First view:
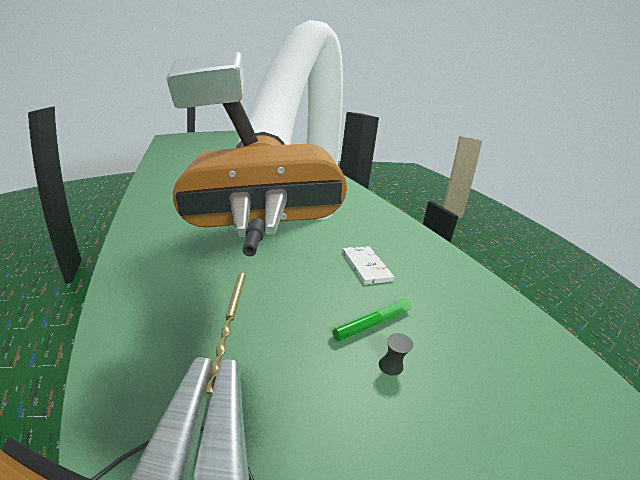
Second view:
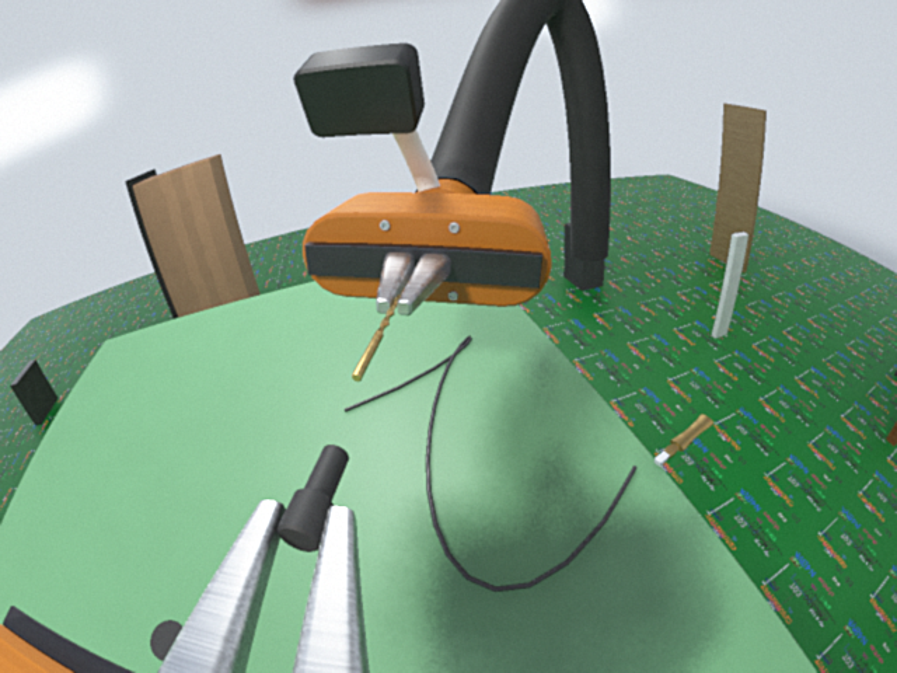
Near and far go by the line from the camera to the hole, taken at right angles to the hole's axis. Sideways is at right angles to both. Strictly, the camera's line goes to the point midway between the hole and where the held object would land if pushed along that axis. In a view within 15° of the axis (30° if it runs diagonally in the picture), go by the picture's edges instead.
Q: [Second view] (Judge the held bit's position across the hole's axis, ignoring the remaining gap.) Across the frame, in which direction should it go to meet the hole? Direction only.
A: right
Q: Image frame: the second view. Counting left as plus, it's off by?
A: 4.1 mm
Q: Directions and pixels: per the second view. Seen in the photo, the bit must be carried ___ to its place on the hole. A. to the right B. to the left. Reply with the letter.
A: A
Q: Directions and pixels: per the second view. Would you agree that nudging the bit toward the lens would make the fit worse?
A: Yes
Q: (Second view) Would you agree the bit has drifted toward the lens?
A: Yes
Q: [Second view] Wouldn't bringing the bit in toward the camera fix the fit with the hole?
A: No
